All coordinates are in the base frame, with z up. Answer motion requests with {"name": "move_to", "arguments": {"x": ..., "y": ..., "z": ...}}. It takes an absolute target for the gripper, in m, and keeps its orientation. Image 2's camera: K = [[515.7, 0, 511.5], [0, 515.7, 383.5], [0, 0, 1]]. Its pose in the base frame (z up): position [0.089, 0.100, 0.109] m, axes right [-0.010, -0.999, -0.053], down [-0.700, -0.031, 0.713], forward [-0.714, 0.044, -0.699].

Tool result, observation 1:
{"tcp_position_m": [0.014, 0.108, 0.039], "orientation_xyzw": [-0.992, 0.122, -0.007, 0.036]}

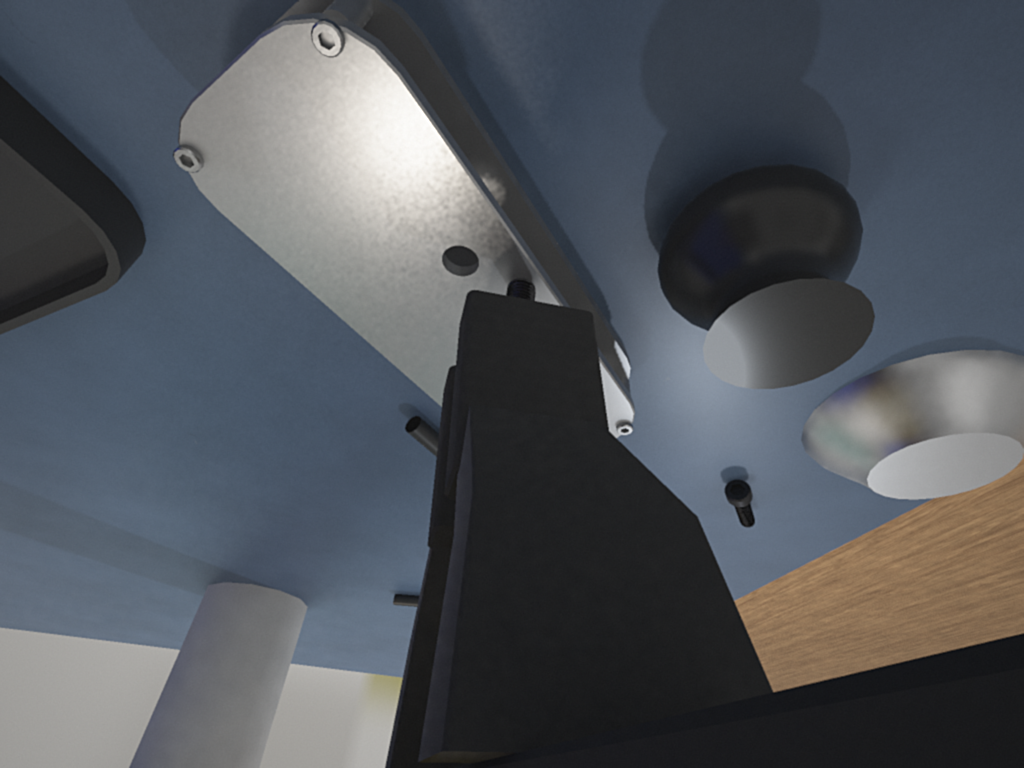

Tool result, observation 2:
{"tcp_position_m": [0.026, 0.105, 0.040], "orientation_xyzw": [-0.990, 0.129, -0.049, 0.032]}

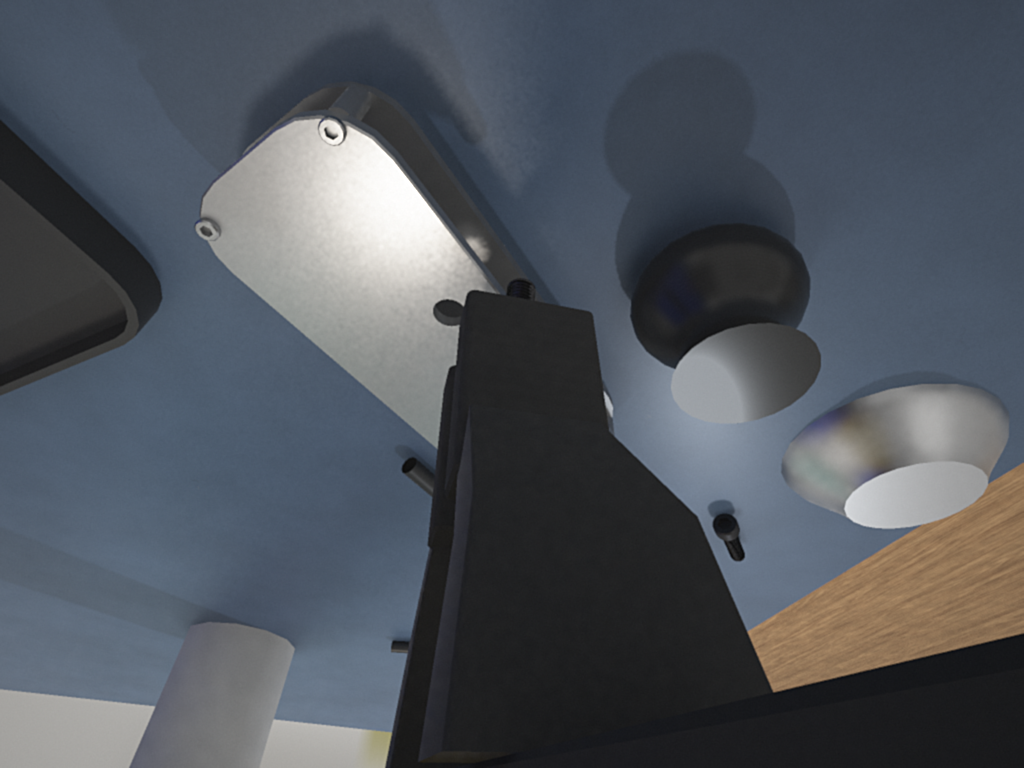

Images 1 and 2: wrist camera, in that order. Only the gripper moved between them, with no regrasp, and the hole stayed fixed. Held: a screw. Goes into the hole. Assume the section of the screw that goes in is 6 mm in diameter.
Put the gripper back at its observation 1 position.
{"name": "move_to", "arguments": {"x": 0.014, "y": 0.108, "z": 0.039}}
